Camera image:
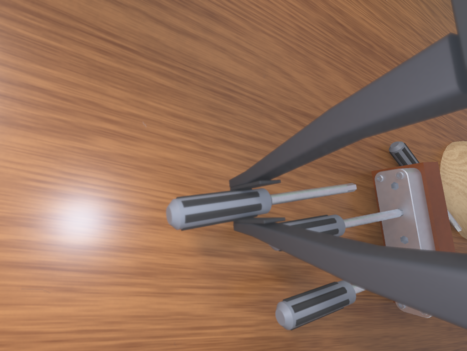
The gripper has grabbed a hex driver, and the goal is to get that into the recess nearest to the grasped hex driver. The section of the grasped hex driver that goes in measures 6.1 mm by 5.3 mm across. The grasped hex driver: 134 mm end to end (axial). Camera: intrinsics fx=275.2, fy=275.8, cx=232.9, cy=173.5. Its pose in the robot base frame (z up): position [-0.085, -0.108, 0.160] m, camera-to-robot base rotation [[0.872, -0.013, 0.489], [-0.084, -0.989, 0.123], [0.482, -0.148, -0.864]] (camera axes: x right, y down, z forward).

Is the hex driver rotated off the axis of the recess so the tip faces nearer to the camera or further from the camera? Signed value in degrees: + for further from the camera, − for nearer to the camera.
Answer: 1.5

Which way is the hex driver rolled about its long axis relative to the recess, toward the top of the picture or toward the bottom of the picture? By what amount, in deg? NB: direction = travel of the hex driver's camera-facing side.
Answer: Hard to tell from this view: somewhere between 22.0° up and 9.0° down. I'd look again from closer, or from another side.

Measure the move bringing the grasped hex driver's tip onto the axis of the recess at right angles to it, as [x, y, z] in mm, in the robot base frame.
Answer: [0.1, -2.6, 0.0]

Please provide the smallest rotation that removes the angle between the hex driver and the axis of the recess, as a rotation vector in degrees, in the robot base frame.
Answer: [0, -1, -2]

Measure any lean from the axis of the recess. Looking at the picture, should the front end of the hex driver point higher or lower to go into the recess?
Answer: lower

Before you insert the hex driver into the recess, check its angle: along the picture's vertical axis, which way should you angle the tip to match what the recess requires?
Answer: Down

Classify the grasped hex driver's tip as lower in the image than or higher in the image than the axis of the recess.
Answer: Higher

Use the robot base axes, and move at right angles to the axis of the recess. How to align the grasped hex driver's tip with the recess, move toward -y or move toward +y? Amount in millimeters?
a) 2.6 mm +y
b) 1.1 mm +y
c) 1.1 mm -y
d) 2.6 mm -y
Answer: d

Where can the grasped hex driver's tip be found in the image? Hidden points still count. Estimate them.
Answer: [353, 187]

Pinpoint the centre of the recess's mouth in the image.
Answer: [394, 186]

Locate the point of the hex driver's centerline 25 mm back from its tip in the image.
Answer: [329, 190]

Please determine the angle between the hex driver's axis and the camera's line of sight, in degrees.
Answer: 35.8

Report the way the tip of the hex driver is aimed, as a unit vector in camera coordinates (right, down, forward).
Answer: [0.85, -0.07, 0.52]

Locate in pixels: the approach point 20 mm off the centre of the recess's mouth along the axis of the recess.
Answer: [379, 187]

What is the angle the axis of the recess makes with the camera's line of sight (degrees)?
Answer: 30.4

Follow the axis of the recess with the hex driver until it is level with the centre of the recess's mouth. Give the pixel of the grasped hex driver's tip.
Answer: [394, 182]
